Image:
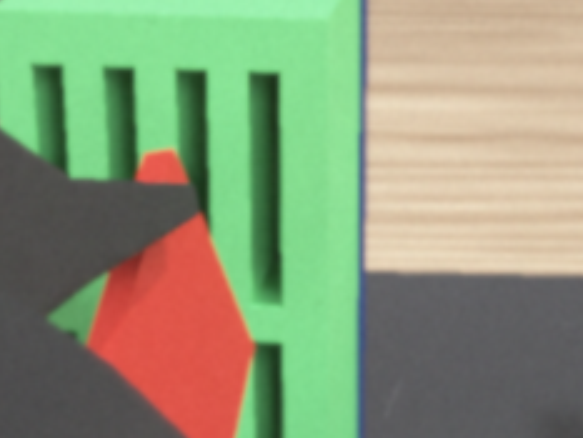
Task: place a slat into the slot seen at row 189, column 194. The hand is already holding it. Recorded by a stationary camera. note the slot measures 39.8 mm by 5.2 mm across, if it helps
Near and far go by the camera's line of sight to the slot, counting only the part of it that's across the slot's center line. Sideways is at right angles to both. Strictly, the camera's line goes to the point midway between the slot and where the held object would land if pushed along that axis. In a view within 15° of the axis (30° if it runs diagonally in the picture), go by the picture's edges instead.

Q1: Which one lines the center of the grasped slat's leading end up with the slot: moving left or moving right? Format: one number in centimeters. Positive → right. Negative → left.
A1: -0.60
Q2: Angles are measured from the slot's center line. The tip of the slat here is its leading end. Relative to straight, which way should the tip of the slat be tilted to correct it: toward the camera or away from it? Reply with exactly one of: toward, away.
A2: away
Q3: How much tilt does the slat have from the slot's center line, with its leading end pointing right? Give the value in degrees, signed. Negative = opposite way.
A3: -10
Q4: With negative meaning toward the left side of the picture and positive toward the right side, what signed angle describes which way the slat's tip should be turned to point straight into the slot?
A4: +10°
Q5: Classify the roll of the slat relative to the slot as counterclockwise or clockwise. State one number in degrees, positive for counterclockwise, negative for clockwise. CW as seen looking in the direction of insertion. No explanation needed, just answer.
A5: 14
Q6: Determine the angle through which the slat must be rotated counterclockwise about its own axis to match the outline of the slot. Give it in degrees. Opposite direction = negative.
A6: -14
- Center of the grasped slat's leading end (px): (202, 252)
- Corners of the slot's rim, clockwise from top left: (174, 69), (206, 70), (212, 304), (181, 302)
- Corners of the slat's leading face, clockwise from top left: (144, 152), (174, 147), (254, 344), (227, 348)
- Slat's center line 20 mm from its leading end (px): (179, 341)
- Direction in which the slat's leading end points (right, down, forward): [0.14, -0.68, 0.72]
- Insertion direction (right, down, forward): [0.18, -0.41, 0.90]
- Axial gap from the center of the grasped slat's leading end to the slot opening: 2.33 cm
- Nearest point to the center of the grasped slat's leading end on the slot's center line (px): (162, 240)
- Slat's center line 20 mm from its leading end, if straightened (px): (173, 302)
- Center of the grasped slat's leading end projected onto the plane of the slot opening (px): (230, 200)
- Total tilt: 19°
